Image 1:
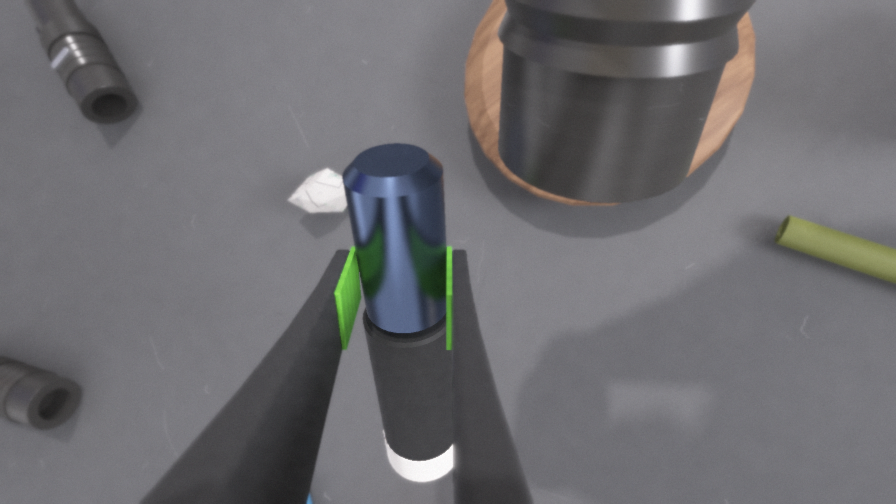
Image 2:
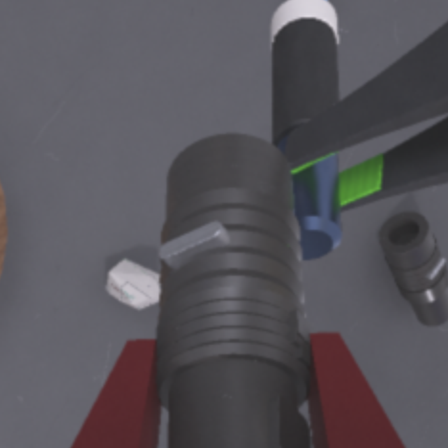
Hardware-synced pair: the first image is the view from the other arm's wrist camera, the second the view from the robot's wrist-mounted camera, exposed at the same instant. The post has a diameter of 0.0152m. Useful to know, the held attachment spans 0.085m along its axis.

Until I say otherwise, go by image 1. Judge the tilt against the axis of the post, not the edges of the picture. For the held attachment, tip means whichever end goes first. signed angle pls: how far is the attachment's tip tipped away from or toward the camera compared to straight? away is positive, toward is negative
+4°
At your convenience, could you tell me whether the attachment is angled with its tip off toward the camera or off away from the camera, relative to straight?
Away
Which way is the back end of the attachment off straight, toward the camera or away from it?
Toward the camera, by 4°.
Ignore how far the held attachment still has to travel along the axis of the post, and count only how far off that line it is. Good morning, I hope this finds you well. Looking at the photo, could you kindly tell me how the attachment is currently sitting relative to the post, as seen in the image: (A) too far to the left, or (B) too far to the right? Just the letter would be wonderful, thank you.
B
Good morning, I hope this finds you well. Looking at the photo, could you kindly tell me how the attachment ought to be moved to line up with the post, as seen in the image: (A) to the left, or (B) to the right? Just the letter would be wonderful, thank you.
A
